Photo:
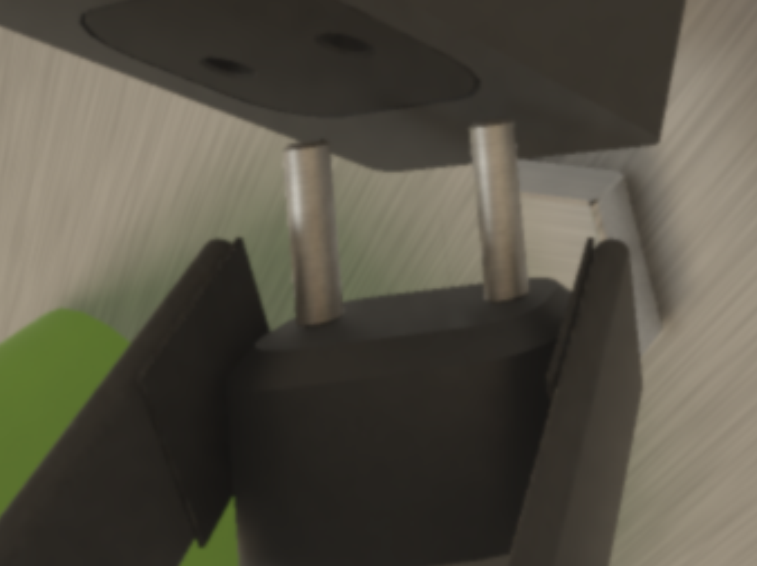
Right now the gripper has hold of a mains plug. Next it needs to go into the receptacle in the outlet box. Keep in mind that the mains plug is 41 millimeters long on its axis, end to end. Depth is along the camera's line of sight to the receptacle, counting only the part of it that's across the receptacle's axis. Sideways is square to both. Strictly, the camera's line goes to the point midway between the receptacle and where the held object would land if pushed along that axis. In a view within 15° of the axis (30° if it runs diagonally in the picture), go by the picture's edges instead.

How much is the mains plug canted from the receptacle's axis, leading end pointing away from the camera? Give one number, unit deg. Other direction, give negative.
-18.9
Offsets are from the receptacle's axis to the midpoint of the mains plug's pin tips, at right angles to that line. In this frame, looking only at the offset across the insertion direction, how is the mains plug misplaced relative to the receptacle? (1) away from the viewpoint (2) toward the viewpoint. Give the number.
1
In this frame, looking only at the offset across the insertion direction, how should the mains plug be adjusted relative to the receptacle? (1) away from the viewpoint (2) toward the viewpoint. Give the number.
2
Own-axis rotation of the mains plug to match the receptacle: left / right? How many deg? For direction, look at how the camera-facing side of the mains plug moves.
Left, 31.9°
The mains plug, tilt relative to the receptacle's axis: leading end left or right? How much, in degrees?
Left, 22.6°
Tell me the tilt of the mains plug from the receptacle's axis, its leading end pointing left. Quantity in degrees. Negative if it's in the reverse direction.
22.6
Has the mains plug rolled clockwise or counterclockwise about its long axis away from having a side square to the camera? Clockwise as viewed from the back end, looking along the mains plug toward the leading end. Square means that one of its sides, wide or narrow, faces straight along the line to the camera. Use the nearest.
Counterclockwise
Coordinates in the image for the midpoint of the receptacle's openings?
[284, 57]
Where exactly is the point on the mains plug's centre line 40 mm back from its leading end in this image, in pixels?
[433, 530]
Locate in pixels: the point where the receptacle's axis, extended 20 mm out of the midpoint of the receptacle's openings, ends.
[205, 261]
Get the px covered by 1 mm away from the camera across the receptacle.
3.1
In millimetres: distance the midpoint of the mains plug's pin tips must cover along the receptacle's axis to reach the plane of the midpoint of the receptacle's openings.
4.1 mm
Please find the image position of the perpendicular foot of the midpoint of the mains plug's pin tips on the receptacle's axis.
[269, 95]
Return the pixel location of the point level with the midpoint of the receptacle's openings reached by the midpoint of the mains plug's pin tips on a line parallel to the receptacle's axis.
[410, 93]
